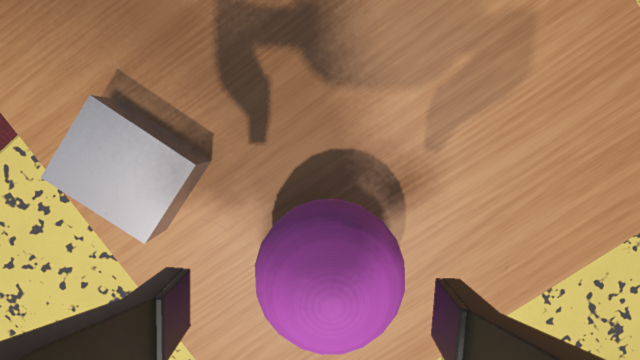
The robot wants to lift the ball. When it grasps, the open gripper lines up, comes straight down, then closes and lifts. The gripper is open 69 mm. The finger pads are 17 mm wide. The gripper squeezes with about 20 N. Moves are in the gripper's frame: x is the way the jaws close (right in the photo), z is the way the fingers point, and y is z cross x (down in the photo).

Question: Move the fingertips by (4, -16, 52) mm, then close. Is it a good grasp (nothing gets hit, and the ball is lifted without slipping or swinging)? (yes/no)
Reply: no
